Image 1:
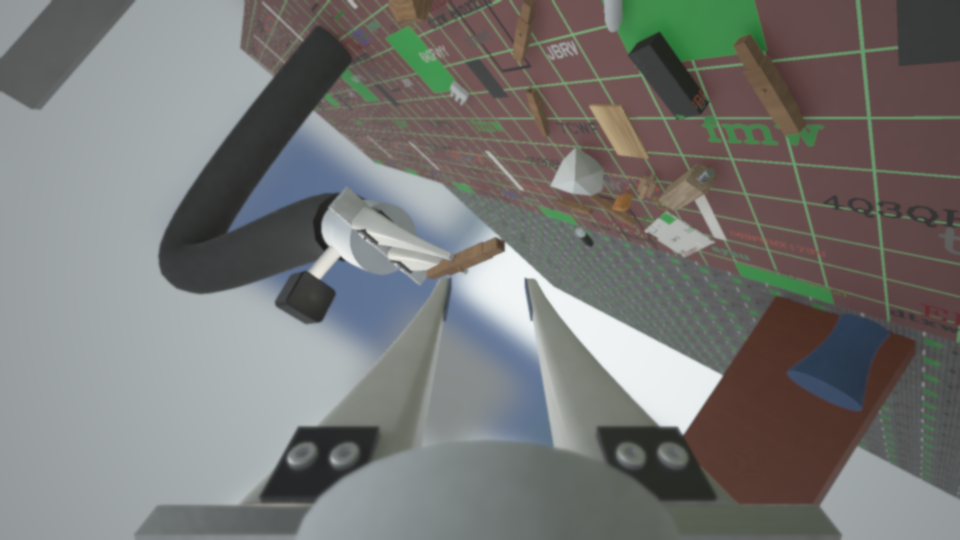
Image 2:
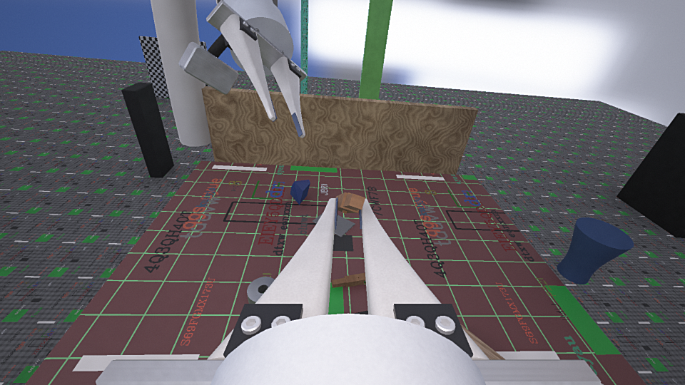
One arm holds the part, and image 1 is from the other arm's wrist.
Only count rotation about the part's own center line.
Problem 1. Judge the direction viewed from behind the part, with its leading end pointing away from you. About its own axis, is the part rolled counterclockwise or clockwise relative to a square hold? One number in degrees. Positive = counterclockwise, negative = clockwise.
-18
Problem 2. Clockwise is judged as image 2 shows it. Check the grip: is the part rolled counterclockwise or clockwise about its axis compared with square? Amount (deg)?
clockwise, 18°
